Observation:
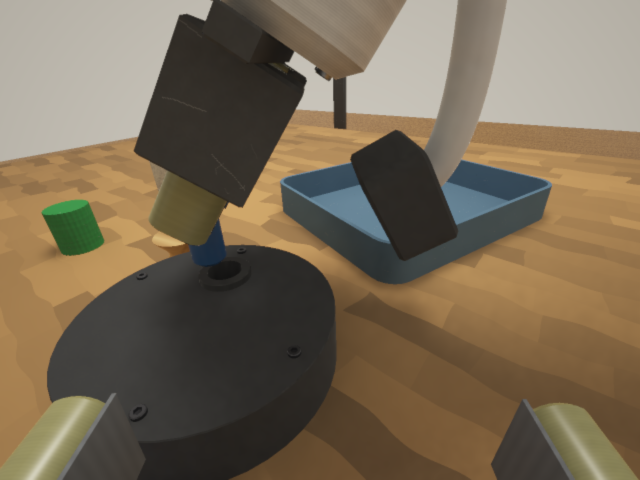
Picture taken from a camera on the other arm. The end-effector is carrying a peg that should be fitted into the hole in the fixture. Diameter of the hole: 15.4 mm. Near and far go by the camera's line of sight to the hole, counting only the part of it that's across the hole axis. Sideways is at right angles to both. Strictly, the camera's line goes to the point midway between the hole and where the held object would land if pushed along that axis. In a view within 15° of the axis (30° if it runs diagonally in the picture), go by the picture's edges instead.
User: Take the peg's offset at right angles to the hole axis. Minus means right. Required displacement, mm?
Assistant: -4.8 mm
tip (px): (210, 260)
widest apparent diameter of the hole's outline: 36 px
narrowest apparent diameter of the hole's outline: 18 px
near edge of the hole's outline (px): (227, 278)
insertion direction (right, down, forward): [0.04, 0.87, 0.48]
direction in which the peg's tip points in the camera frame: [0.04, 0.87, 0.48]
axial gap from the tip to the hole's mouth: 7.0 mm
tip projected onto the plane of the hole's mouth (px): (213, 273)
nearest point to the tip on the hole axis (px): (221, 256)
